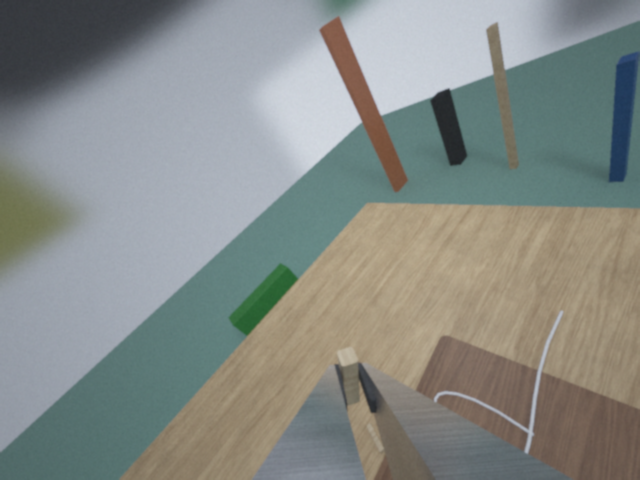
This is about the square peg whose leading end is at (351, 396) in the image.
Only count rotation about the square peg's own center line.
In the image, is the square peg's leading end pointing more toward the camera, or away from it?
Away
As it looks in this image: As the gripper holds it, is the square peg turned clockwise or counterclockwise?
Counterclockwise
